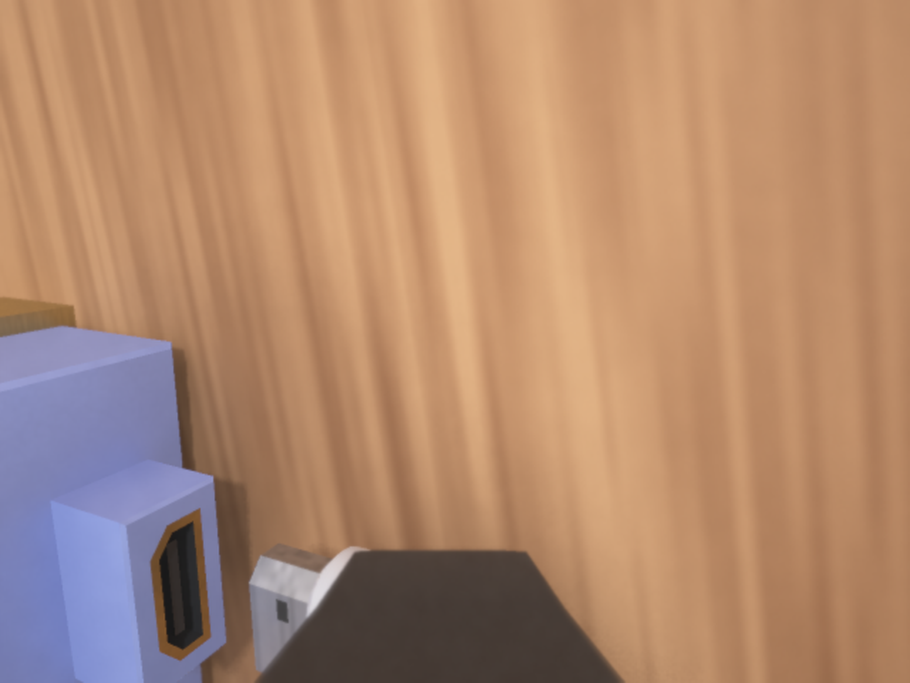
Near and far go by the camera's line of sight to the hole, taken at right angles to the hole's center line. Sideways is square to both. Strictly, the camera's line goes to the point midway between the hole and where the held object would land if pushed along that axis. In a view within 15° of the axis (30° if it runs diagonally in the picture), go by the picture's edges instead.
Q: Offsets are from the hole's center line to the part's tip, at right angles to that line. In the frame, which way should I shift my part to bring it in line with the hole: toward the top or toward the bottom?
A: bottom
